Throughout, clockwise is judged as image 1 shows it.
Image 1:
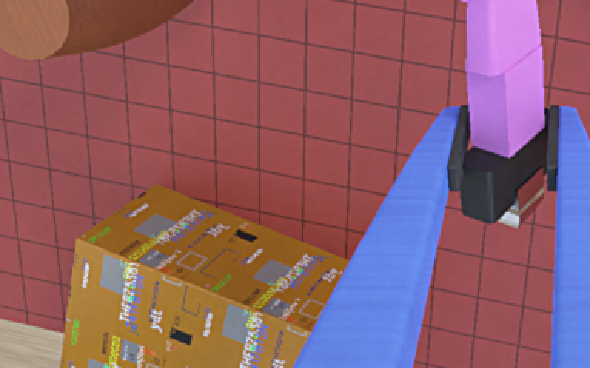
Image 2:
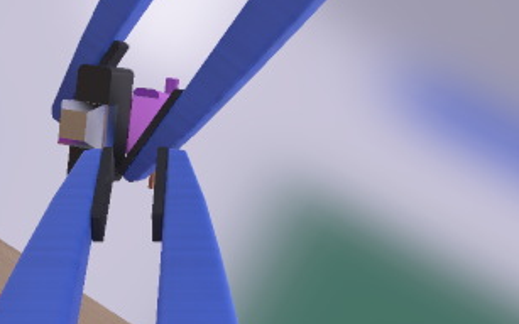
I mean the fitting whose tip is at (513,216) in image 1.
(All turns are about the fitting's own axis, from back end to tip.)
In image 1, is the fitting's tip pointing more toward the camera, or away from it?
Away
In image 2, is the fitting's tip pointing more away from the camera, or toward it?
Toward
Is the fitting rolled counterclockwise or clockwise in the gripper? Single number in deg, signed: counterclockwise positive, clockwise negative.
-30
